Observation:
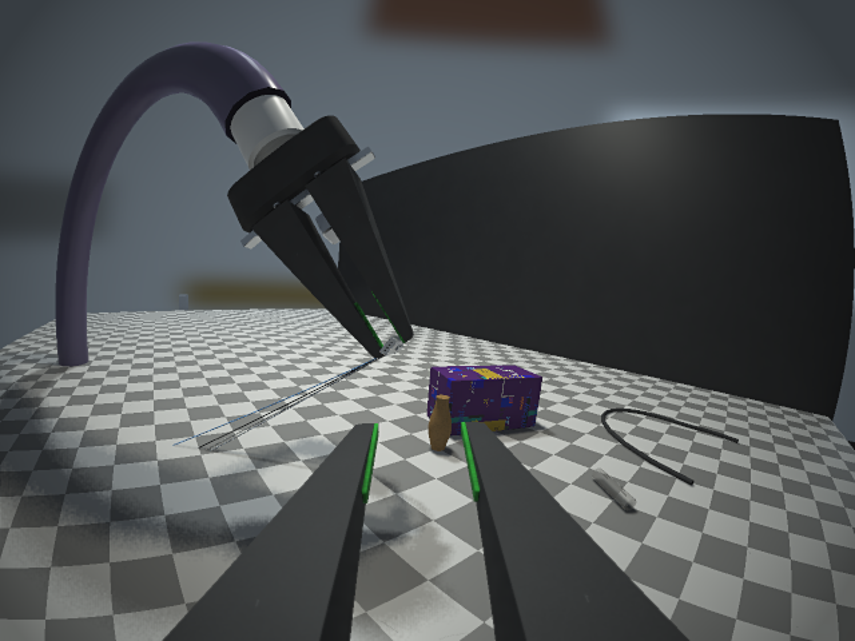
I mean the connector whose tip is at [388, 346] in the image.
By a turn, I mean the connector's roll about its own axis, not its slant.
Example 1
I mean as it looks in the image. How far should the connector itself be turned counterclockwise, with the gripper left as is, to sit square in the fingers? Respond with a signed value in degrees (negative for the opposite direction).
-18
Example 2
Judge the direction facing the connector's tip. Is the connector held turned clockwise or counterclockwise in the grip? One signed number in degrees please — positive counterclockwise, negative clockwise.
+18
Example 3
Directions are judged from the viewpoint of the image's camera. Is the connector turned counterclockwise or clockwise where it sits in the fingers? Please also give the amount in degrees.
counterclockwise, 18°
